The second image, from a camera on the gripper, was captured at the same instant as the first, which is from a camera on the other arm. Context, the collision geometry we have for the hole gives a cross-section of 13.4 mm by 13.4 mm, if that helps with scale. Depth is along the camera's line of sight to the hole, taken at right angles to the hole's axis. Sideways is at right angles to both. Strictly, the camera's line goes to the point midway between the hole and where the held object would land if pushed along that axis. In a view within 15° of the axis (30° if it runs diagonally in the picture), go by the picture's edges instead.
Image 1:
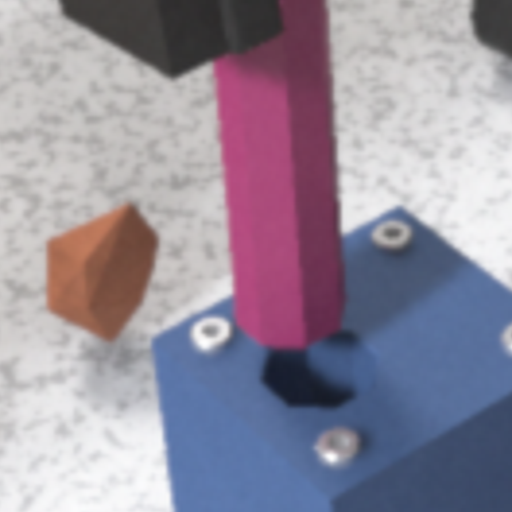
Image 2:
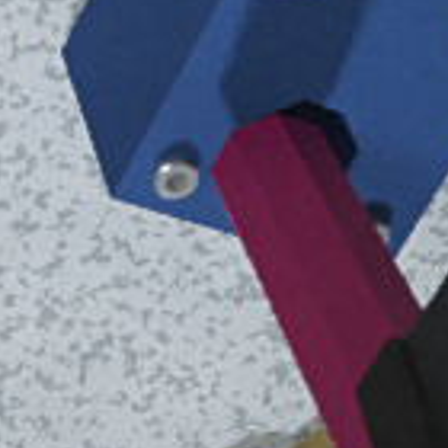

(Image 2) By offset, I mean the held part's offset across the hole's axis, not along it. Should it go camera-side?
No.
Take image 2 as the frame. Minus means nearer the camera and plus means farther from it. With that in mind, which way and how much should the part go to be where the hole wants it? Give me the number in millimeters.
+5 mm
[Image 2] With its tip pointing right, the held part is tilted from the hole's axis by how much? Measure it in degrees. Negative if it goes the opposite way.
-1
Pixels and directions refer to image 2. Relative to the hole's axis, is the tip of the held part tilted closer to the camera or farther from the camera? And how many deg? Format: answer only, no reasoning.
farther, 1°
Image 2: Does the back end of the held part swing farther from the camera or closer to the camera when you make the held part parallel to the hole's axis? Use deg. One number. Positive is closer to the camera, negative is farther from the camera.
-1
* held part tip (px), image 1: [292, 317]
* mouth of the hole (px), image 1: [320, 367]
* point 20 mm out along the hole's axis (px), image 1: [309, 238]
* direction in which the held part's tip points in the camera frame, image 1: [0.04, 0.86, 0.51]
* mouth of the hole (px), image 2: [299, 155]
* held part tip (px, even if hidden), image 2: [268, 161]
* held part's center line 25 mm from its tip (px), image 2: [344, 310]
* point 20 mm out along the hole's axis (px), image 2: [358, 269]
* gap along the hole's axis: 4 mm
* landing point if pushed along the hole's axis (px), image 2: [257, 139]
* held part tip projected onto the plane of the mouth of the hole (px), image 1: [294, 343]
